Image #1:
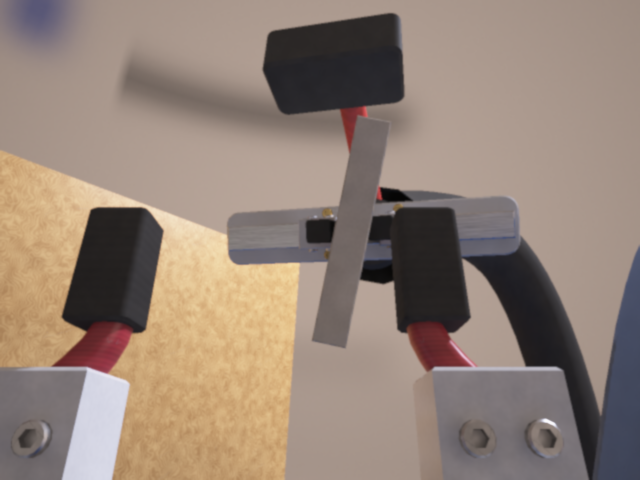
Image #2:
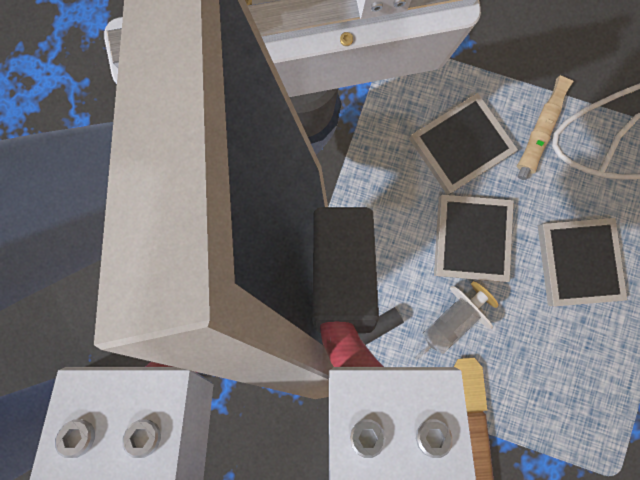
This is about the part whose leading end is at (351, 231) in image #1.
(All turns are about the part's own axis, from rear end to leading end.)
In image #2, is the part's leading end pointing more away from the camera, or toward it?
away
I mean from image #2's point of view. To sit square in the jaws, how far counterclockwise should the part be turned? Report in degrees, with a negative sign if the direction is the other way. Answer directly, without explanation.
-14
